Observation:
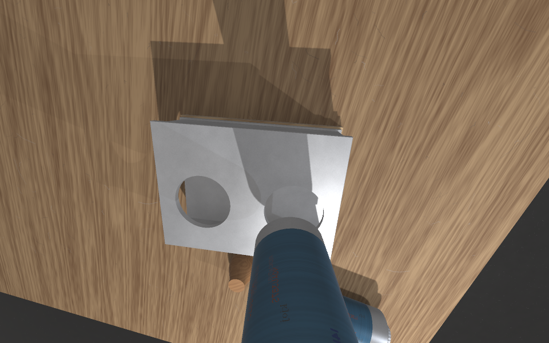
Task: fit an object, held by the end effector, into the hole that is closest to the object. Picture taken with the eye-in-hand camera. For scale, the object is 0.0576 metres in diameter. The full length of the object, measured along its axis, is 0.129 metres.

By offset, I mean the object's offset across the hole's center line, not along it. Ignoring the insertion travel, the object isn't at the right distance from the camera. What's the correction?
Bring it closer to the camera.
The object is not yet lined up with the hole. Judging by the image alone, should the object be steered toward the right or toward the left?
Toward the right
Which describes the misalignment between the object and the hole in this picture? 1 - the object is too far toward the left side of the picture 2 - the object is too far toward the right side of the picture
1
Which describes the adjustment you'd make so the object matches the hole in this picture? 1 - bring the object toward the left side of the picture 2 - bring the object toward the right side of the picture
2
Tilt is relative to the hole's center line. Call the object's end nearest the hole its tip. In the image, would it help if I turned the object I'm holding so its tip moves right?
Yes
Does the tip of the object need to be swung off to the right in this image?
Yes.
